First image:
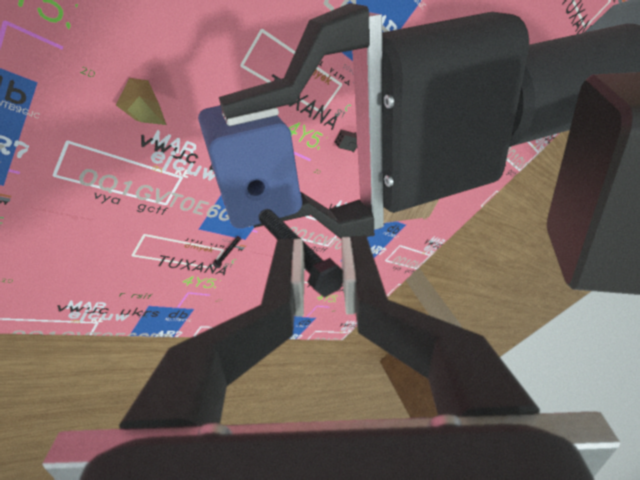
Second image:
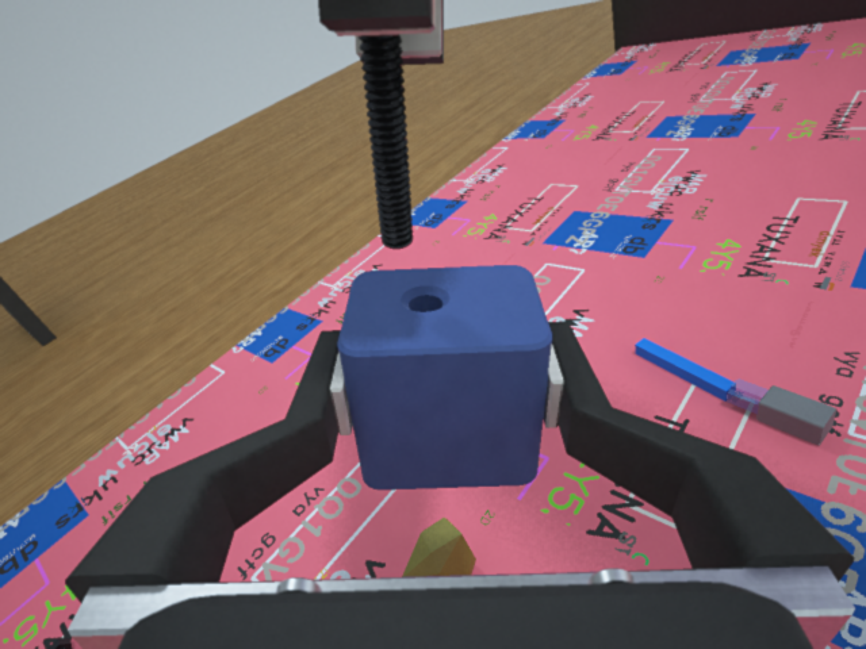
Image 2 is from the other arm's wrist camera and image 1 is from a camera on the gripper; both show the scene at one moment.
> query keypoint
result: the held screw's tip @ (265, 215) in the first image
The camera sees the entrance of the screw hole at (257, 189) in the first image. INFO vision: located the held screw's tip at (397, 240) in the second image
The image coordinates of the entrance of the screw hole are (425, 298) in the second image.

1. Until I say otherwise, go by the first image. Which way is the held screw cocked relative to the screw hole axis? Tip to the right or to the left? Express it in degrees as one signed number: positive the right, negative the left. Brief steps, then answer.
Tip at (265, 215)
30 mm back along its center line: (306, 257)
If it were straight, that would be at (290, 265)
The difference has a component of 18.6 px to the right
At about 3.37 px/mm, that's 18.6 / 3.37 = 5.5 mm
Its back end leans asin(5.5 / 30) = 11° that way, so its tip points to the left
So: -11

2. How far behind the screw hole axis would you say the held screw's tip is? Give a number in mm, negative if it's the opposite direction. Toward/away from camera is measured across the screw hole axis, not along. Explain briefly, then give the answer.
The first image: tip at (265, 215), screw hole at (257, 189)
The second image: tip at (397, 240), screw hole at (425, 298)
Let g be the gap along the axis, d the offset away from the first image's camera, and s the offset to the right in the first image
s ≈ -1.5 mm
In the first image it looks 9.6 mm out along the axis: 0.48 g + 0.88 d + 0.01 s = 9.6
In the second image it looks 10.8 mm out along the axis: 0.84 g - 0.09 d - 0.53 s = 10.8
Solving: g = 12.4 mm, d = 4.2 mm
So: 4.2
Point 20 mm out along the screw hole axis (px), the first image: (270, 215)
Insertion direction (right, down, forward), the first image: [-0.35, -0.54, 0.77]
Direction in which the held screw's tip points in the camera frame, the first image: [-0.51, -0.46, 0.73]
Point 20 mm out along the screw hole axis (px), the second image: (419, 200)
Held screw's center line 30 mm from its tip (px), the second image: (382, 67)
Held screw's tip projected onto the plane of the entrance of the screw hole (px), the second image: (402, 297)
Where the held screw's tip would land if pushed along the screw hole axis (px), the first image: (257, 200)
